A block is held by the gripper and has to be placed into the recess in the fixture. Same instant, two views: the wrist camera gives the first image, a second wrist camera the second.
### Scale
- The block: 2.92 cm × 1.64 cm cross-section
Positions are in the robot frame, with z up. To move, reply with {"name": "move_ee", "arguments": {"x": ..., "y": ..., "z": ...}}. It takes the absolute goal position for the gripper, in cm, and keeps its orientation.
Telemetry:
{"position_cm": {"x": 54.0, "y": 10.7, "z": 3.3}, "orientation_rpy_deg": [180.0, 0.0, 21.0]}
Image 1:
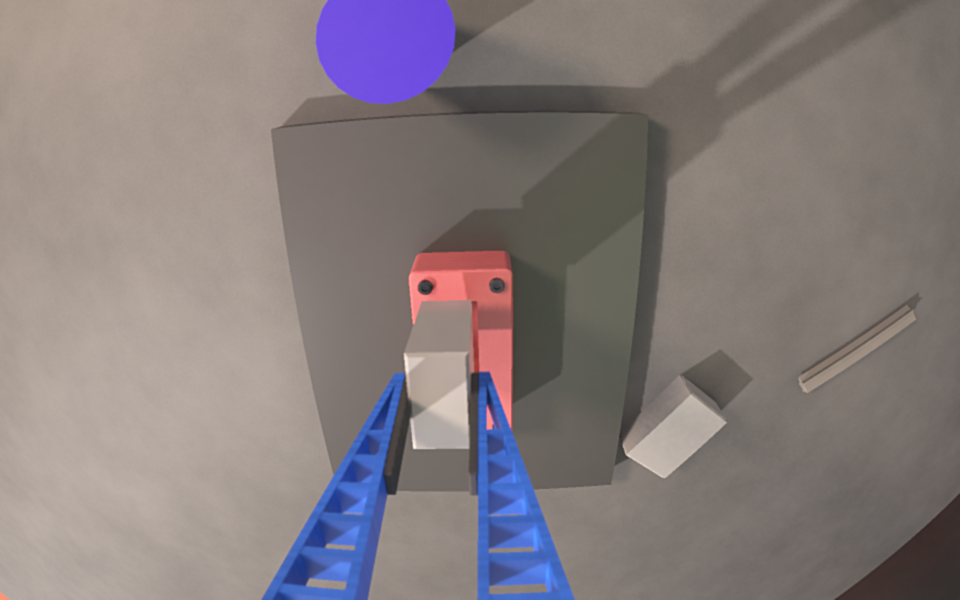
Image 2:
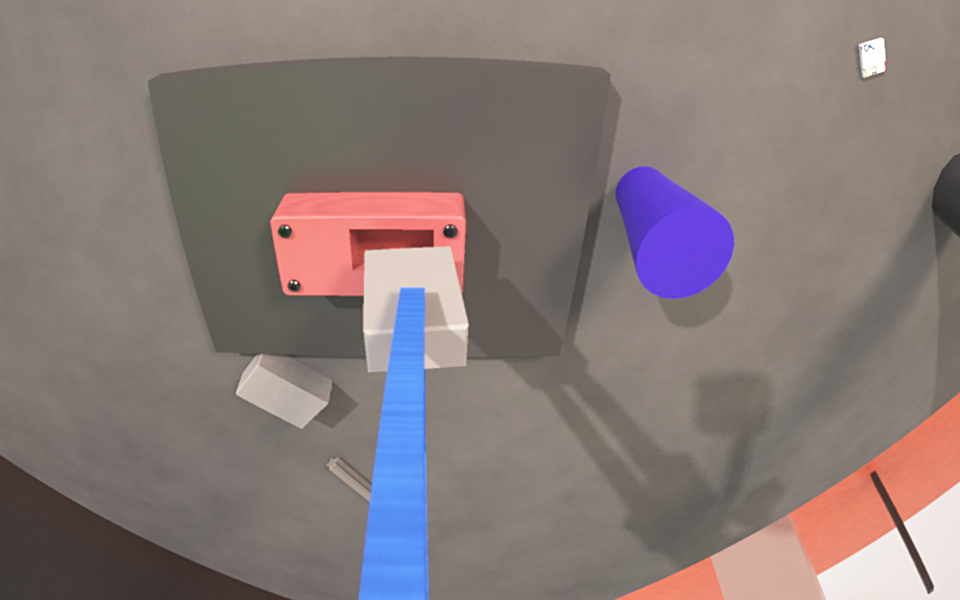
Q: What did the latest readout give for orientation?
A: [180.0, 0.0, 21.0]
